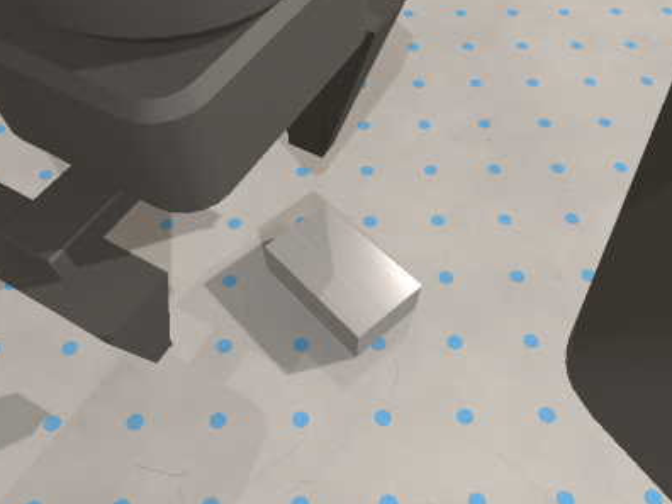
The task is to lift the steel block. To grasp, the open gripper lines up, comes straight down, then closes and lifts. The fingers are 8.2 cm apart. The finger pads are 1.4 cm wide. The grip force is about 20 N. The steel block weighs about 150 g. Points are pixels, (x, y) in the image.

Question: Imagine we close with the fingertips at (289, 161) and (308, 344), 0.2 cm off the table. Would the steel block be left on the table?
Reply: Yes
